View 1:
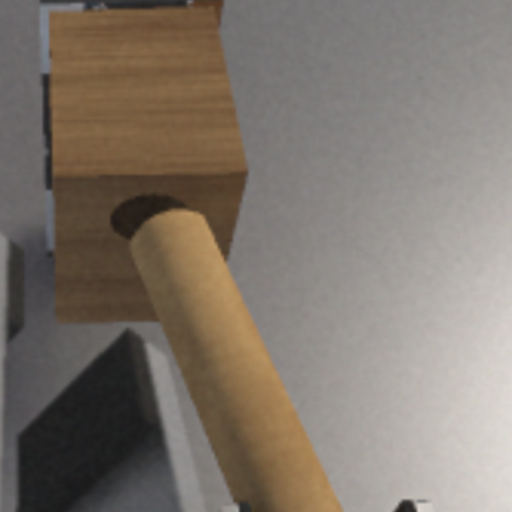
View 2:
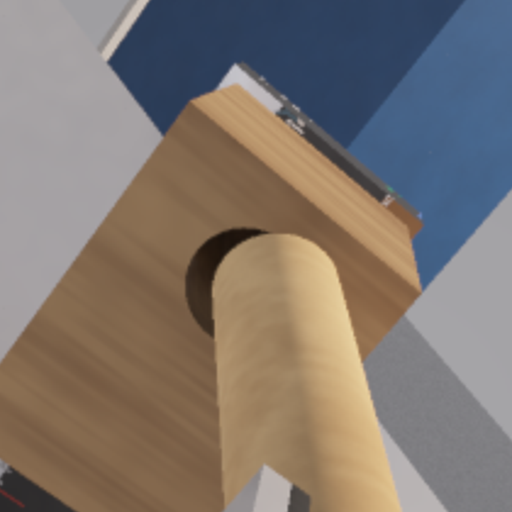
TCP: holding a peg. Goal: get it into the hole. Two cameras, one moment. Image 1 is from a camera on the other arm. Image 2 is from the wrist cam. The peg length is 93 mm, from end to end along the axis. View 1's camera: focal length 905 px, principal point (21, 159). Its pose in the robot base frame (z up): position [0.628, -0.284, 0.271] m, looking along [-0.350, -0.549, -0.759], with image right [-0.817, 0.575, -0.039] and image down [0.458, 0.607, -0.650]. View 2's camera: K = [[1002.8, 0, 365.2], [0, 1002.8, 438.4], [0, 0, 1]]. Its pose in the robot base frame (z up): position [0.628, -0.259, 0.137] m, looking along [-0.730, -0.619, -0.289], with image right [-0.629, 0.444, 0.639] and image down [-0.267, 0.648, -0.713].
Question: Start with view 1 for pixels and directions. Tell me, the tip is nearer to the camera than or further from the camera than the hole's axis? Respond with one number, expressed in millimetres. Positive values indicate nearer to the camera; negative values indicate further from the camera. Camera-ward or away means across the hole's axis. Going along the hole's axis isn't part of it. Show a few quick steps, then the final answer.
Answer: View 1: tip at (164, 227), hole at (149, 218)
View 2: tip at (275, 285), hole at (247, 290)
Let g be the gap along the axis, d the offset away from view 1's camera, and s the offset to the right in view 1
s ≈ 3.0 mm
In view 1 it looks 2.4 mm out along the axis: 0.8 g + 0.59 d - 0.01 s = 2.4
In view 2 it looks -2.4 mm out along the axis: 0.26 g + 0.96 d + 0.08 s = -2.4
Solving: g = 6.3 mm, d = -4.5 mm
So: 4.5
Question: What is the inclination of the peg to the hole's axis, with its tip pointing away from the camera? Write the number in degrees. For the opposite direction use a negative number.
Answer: -8
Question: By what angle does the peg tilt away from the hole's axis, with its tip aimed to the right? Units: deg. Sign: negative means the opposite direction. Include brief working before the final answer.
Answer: Tip at (164, 227)
50 mm back along its center line: (256, 436)
If it were straight, that would be at (190, 437)
The difference has a component of 67.4 px to the right
At about 5.21 px/mm, that's 67.4 / 5.21 = 12.9 mm
Its back end leans asin(12.9 / 50) = 15° that way, so its tip points to the left
So: -15
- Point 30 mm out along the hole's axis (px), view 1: (162, 330)
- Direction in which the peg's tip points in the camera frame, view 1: [-0.28, -0.79, 0.55]
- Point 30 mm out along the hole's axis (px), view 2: (220, 347)
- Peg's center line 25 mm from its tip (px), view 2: (290, 379)
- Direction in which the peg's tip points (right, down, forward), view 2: [-0.15, -0.59, 0.79]
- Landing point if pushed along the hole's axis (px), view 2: (278, 275)
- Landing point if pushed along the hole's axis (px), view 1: (161, 206)
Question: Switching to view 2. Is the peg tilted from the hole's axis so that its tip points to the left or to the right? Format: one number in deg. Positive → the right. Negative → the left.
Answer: -9
